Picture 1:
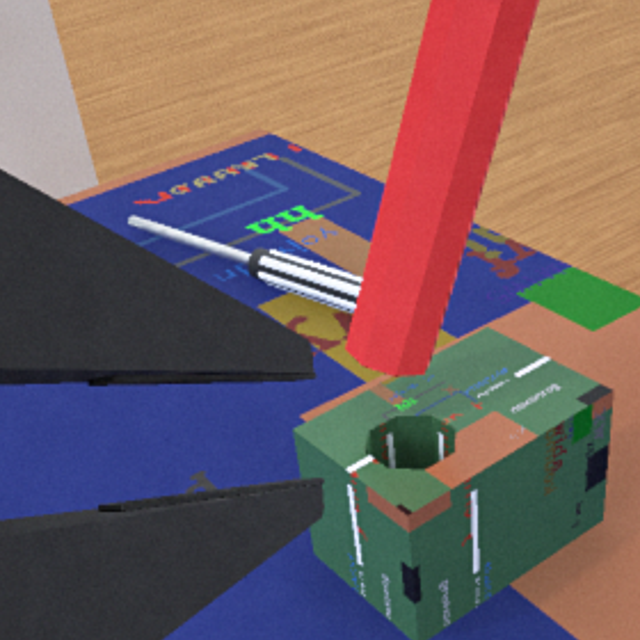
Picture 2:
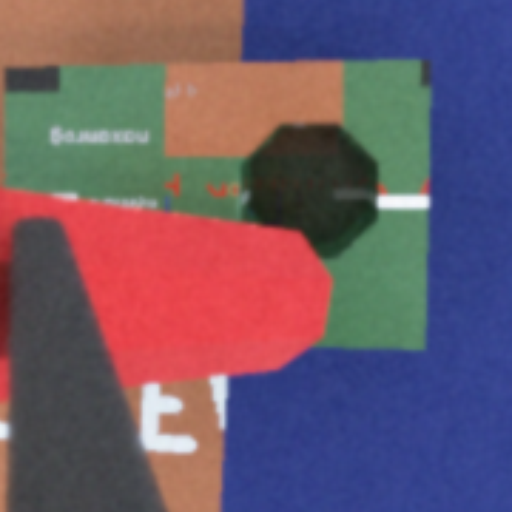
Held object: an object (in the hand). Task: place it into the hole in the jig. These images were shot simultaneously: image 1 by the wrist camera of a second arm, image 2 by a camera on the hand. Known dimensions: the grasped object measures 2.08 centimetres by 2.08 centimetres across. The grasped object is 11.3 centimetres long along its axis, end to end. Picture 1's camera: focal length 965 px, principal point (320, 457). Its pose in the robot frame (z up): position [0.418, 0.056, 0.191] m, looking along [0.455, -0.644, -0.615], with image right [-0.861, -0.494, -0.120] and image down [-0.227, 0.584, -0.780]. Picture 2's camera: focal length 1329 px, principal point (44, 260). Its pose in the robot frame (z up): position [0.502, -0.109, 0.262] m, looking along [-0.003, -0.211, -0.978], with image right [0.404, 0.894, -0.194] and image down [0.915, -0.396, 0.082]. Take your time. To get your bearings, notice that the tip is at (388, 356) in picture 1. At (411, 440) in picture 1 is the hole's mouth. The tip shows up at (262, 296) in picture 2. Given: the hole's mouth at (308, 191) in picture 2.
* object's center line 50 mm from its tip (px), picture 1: (441, 160)
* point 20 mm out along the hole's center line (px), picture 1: (405, 373)
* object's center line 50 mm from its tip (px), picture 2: (113, 293)
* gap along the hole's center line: 14.7 mm
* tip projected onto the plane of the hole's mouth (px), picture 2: (265, 286)
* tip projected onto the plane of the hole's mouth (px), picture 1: (392, 403)
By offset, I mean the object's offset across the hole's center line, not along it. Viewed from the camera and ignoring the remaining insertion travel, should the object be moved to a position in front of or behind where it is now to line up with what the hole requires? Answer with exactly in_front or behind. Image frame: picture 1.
in_front
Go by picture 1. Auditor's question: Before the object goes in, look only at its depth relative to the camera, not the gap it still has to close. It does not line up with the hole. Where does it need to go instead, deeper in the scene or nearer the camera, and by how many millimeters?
Nearer the camera, 16.2 mm
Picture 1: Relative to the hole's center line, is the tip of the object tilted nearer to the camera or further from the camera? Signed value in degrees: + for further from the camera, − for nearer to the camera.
-6.7
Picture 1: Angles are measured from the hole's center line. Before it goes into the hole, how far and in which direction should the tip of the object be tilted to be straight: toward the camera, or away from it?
6.7° away from the camera
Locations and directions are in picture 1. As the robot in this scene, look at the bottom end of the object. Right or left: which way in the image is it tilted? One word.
left
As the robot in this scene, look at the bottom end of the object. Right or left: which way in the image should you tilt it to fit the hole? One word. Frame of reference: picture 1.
right
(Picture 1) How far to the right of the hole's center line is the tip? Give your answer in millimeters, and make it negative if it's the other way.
-3.9
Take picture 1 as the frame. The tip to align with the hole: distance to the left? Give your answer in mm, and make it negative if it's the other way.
-3.9
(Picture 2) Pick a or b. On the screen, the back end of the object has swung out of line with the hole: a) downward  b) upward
b
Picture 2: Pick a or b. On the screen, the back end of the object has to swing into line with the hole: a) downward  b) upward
a
